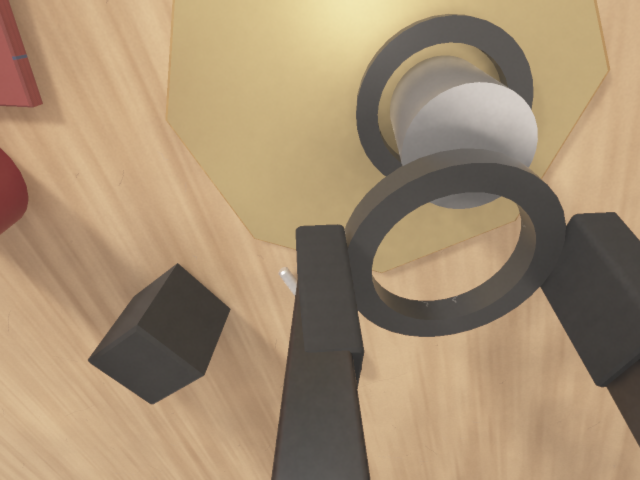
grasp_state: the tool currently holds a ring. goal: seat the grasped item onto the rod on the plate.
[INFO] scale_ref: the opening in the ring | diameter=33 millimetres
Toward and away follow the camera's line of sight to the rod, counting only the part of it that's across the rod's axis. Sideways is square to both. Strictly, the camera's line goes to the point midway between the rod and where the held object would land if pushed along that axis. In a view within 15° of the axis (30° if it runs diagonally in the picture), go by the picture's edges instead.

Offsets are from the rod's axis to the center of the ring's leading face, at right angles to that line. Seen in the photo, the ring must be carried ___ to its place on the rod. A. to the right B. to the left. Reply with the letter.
A
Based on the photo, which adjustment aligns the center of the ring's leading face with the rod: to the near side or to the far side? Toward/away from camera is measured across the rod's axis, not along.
near side
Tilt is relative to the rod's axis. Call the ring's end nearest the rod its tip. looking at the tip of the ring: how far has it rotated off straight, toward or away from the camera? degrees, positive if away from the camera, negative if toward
-8°
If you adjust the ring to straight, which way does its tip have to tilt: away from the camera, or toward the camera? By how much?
Away from the camera, 8 degrees
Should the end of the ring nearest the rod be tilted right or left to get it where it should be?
right
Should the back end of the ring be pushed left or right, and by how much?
Left, 5°
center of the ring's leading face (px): (443, 245)
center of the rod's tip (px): (467, 151)
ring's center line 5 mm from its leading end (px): (450, 260)
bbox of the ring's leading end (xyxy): [340, 147, 548, 317]
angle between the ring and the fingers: 10°
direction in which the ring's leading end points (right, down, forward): [-0.07, -0.59, 0.80]
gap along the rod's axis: 5 mm
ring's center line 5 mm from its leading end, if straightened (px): (447, 258)
